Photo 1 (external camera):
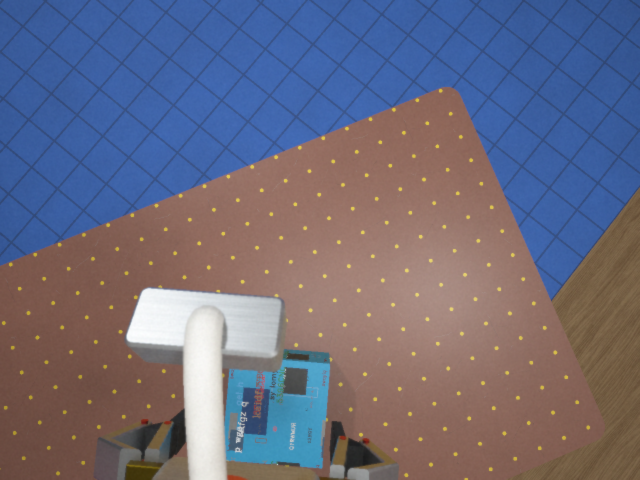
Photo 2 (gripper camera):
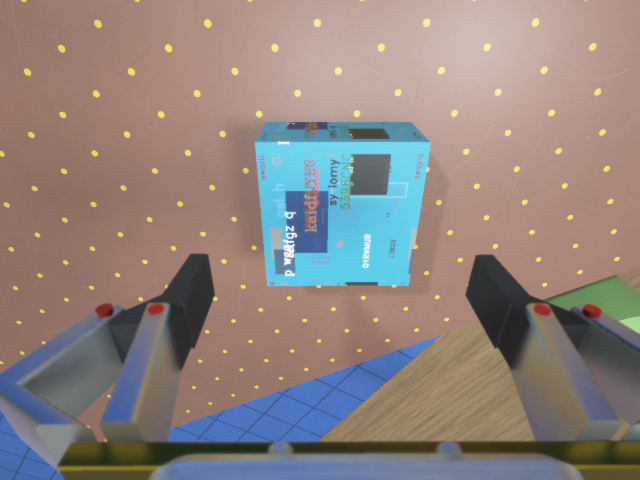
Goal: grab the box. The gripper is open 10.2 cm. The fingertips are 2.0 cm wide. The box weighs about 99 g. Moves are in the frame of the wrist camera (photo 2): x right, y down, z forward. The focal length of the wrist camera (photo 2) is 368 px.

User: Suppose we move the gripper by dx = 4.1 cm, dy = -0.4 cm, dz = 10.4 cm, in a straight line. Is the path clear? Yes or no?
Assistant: No

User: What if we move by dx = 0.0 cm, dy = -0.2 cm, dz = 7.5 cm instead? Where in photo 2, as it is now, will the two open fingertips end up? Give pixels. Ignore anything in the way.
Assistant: (248, 259) and (419, 260)

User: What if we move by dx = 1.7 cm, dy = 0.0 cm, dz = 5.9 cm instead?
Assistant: (274, 264) and (457, 265)

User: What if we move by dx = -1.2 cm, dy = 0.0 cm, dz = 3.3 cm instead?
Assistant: (207, 268) and (418, 268)

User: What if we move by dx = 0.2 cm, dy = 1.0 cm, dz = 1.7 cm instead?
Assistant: (228, 293) and (459, 293)
